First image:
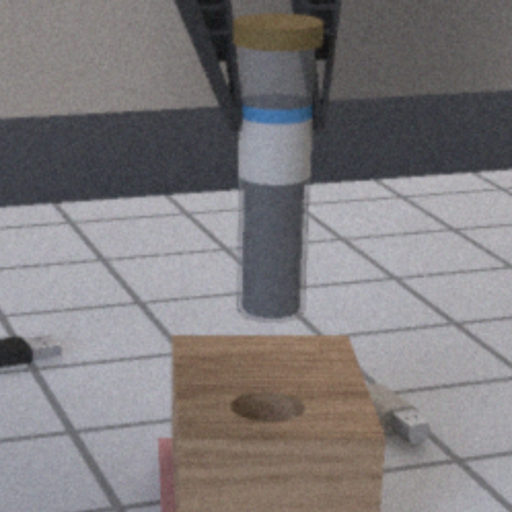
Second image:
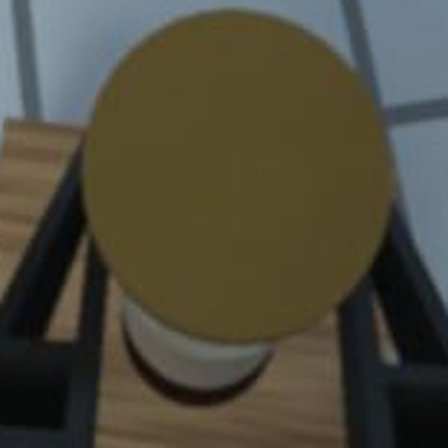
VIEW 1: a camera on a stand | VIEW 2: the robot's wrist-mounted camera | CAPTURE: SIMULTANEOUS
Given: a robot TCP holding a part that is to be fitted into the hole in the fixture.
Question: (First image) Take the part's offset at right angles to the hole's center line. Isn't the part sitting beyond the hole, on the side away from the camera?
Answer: Yes

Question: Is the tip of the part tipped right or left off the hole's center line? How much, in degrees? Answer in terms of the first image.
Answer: right, 1 deg

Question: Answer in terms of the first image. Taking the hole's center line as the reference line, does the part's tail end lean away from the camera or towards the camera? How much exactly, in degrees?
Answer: 0 deg

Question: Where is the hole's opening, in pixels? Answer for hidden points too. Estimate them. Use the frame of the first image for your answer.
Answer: (267, 406)

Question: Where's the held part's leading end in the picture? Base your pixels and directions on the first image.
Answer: (270, 312)

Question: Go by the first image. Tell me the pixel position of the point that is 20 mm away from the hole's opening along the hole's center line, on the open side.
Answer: (270, 342)

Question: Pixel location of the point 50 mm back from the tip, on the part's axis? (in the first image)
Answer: (275, 136)

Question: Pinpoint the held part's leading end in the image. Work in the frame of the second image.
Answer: (203, 297)

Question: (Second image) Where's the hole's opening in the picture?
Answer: (199, 317)

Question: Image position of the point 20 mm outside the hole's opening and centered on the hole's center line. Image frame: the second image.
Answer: (202, 299)

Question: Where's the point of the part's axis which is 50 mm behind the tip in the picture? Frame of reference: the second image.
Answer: (220, 229)

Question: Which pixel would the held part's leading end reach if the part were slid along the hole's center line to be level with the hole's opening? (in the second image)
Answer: (198, 323)

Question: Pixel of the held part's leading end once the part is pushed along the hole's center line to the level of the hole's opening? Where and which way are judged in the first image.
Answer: (267, 405)

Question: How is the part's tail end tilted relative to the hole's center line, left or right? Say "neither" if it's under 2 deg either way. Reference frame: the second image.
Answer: neither

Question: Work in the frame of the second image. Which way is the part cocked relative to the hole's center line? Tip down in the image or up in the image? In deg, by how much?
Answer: 0 deg
